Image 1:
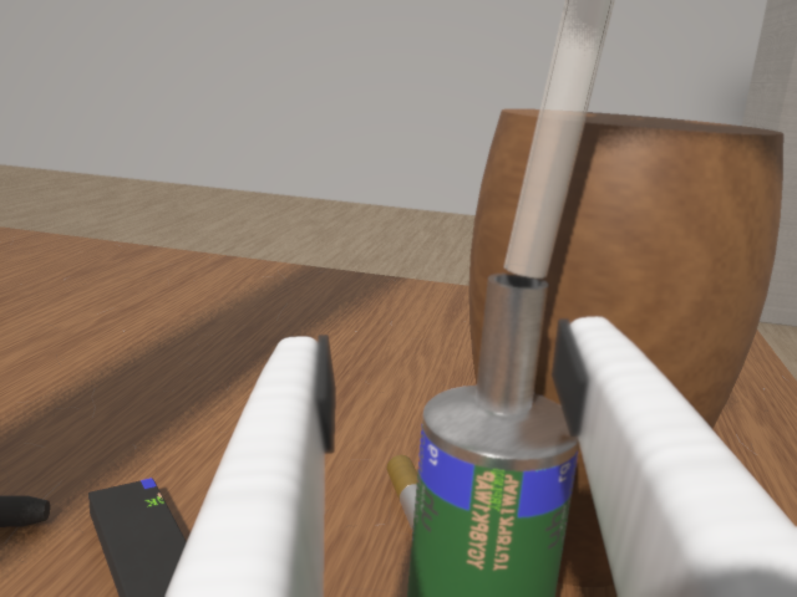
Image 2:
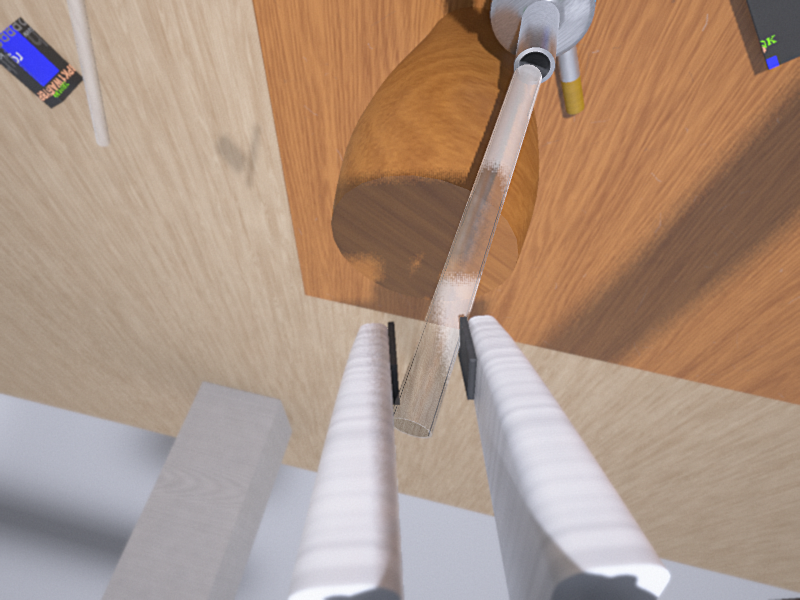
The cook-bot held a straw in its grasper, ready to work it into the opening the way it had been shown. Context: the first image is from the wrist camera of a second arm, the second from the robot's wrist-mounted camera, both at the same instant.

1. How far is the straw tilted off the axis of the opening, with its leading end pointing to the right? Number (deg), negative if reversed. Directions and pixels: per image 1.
-6
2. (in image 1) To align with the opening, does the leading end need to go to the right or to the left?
left
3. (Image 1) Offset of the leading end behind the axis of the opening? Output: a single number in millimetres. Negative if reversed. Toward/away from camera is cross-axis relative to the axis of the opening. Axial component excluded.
3.4
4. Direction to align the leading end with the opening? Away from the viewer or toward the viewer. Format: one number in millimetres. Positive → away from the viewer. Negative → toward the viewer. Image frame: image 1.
-3.4
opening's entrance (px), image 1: (517, 281)
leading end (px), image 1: (525, 270)
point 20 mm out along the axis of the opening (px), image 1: (528, 196)
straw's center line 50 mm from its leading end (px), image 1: (577, 52)
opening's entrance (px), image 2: (534, 66)
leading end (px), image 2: (527, 77)
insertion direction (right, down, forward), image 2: [0.22, -0.82, 0.53]
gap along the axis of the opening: 1.8 mm
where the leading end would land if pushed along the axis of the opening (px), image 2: (527, 74)
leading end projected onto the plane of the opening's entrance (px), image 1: (524, 278)
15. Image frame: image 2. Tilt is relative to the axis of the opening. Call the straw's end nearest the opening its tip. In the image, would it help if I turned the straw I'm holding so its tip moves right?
No
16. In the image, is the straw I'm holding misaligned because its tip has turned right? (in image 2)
Yes
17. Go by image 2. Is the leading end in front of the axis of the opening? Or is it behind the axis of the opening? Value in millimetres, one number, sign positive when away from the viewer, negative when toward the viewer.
3.2
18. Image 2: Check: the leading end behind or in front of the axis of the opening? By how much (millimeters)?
behind, 3.2 mm
